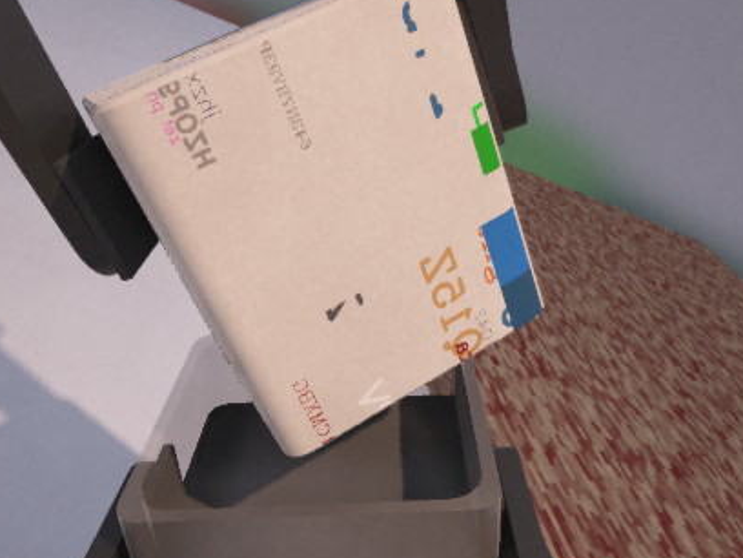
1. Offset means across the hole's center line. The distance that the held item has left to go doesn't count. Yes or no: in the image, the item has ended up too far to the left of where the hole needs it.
No
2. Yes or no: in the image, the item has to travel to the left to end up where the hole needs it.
Yes
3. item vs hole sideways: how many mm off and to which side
11 mm, right
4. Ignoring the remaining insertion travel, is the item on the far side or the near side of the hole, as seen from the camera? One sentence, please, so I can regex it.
It is on the far side.
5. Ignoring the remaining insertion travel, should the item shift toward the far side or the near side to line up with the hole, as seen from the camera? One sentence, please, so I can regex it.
It should shift toward the near side.
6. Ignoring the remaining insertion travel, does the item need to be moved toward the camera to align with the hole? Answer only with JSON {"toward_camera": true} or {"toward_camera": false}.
{"toward_camera": true}
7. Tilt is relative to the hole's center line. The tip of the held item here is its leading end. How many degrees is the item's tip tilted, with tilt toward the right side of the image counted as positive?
17.7°
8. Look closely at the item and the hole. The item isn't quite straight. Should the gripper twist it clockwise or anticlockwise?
clockwise
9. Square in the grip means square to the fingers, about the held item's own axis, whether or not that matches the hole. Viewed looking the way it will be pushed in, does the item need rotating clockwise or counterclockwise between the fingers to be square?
clockwise
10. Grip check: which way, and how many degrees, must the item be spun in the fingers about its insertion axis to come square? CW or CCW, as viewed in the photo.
CW 25.1°
